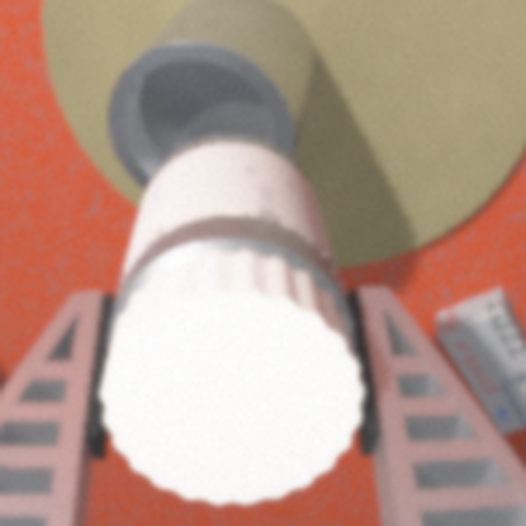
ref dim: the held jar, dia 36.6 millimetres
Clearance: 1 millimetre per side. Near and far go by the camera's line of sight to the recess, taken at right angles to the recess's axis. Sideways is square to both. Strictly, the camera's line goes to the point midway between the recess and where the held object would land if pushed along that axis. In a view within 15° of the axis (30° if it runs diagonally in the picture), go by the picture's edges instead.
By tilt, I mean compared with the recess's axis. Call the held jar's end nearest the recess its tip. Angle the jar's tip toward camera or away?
toward
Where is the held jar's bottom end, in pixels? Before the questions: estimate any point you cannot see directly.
[229, 215]
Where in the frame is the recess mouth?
[197, 132]
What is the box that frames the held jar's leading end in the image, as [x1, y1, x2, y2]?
[152, 141, 306, 284]
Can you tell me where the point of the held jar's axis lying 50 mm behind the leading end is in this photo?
[231, 336]
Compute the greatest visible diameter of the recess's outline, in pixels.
156 px
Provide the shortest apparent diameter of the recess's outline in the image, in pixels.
135 px
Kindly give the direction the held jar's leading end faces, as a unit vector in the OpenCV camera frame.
[-0.02, -0.50, 0.86]
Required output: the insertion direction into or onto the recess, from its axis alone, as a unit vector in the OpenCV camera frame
[0.20, -0.64, 0.74]
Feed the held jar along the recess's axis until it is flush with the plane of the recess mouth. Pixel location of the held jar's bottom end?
[258, 146]
